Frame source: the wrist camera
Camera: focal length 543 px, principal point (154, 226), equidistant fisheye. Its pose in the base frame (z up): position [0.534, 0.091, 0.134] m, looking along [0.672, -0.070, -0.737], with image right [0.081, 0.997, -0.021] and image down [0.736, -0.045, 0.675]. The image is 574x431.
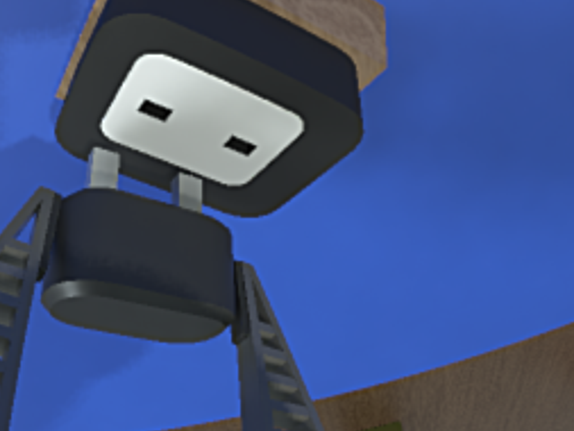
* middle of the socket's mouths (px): (198, 128)
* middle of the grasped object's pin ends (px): (146, 166)
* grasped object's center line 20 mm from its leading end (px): (143, 239)
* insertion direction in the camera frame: [0.16, -0.86, 0.49]
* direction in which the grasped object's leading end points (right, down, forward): [0.03, -0.87, 0.49]
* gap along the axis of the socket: 4.7 mm
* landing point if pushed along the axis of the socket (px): (149, 151)
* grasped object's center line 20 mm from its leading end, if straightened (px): (131, 237)
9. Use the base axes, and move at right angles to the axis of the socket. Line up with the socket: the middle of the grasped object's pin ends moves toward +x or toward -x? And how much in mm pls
8.9 mm -x
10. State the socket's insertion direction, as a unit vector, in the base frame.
[-0.29, 0.16, -0.94]
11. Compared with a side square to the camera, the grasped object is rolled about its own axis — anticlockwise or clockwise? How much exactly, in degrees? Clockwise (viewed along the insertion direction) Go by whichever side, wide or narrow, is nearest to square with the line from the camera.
23 deg clockwise
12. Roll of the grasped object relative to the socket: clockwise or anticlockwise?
clockwise
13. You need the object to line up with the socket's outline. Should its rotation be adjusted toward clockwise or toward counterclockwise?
It should be adjusted toward counterclockwise.
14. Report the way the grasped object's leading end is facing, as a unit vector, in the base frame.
[-0.31, 0.04, -0.95]
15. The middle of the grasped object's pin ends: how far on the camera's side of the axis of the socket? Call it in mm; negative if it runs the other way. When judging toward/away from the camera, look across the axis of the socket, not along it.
-11.8
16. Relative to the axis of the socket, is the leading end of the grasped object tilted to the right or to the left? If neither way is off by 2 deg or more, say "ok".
left
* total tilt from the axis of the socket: 7 deg
